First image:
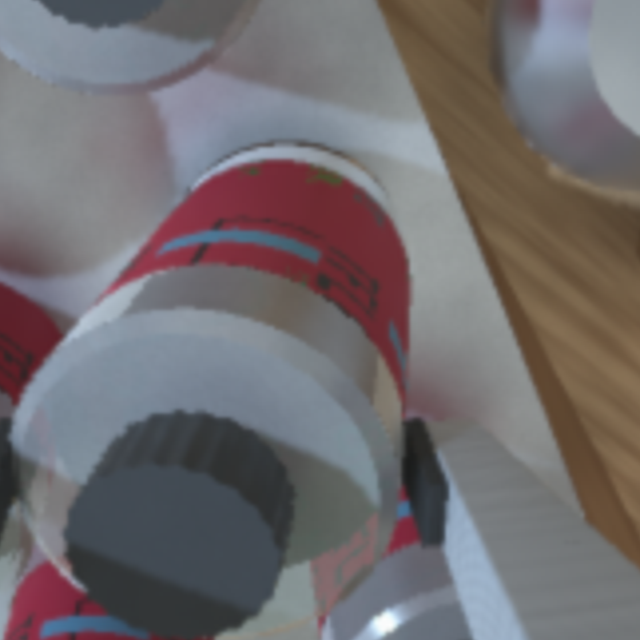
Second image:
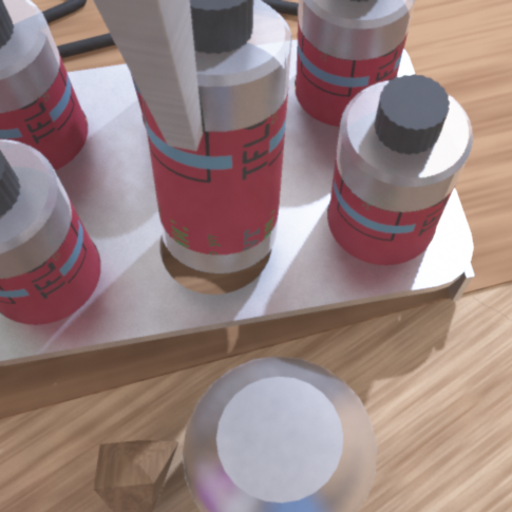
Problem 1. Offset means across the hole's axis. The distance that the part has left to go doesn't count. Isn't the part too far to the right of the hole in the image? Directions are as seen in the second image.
Yes
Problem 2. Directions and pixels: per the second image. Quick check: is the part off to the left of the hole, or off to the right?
It's off to the right.
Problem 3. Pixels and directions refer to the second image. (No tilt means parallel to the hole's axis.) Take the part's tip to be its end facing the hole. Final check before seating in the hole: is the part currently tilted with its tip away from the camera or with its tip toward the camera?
It is tilted with its tip 10° toward the camera.
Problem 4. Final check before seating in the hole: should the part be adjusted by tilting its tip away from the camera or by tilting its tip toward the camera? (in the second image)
It should be adjusted by tilting its tip 10° away from the camera.
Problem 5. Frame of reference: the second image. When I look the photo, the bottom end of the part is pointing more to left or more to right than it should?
left
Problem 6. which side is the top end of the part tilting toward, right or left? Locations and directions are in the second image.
right
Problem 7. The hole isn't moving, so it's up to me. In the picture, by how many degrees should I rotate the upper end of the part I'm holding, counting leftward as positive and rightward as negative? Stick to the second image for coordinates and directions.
5°
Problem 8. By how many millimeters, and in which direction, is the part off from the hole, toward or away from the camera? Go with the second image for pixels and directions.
1 mm toward the camera
